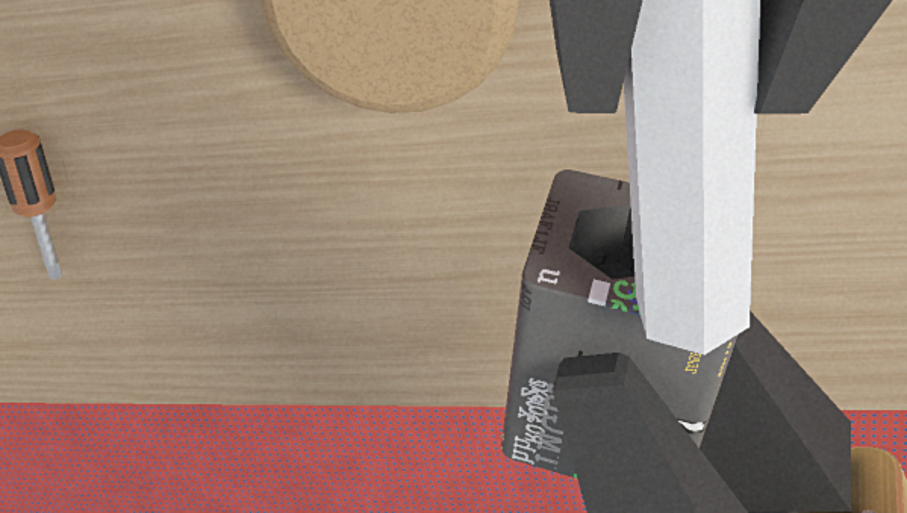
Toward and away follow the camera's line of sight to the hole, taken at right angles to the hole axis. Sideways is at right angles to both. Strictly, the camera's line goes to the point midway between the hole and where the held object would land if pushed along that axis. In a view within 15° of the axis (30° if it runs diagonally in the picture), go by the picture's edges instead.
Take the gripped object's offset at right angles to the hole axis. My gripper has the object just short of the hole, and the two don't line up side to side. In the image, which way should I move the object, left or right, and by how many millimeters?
Left, 13 mm

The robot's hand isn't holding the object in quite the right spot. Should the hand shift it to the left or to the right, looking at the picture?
It should shift it to the left.

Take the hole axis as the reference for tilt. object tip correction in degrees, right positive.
-11

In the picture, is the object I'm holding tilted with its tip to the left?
No

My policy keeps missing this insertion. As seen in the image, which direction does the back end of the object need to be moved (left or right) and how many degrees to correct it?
Right, 11 degrees

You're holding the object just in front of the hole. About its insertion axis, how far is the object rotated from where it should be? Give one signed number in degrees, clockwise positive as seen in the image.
-18°

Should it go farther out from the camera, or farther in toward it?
Farther out from the camera, 16 mm.

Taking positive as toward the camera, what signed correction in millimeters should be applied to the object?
-16 mm
